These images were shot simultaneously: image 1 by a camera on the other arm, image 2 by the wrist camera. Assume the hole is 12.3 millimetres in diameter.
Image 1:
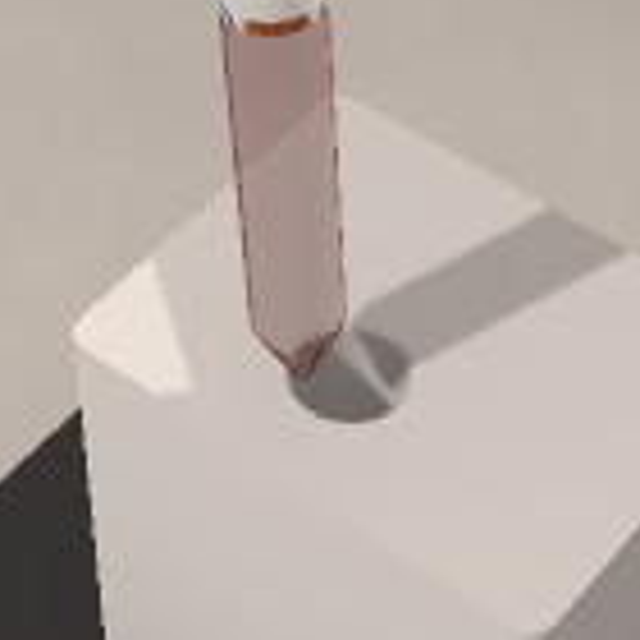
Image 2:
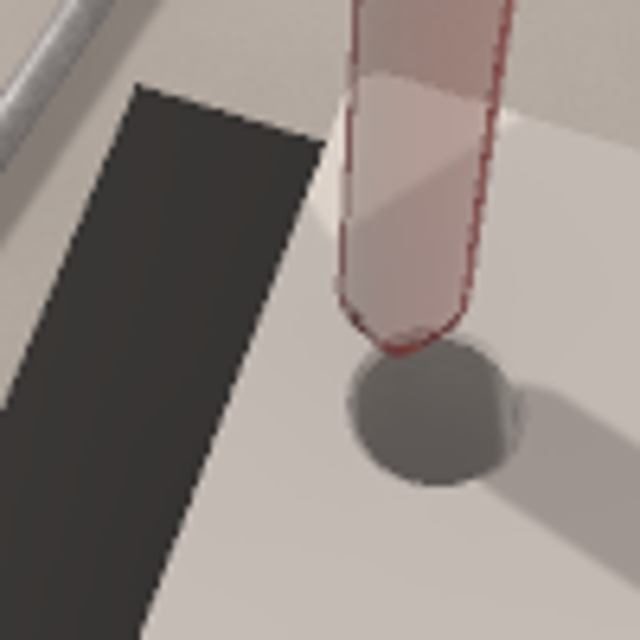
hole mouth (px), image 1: [351, 371]
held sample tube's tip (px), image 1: [301, 369]
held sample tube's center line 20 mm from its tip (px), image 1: [291, 238]
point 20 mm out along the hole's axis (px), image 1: [353, 238]
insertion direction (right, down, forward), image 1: [0.01, 0.71, 0.70]
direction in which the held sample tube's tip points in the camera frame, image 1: [0.06, 0.70, 0.71]
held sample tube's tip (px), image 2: [398, 345]
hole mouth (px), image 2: [436, 407]
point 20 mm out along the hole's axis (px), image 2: [464, 283]
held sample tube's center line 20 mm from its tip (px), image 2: [412, 204]
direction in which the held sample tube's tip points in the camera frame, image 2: [0.00, 0.42, 0.91]
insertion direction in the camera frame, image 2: [-0.03, 0.39, 0.92]
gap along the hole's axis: 2 mm
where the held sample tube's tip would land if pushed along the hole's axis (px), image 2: [396, 356]
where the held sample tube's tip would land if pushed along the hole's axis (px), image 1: [302, 381]
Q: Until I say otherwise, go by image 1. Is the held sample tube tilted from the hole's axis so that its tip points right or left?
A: right
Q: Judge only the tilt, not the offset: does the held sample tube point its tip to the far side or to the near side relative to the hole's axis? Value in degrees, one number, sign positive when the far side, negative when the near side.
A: +1
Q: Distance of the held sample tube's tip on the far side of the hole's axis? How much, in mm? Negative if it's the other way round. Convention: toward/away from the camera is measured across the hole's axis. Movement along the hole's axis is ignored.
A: -1
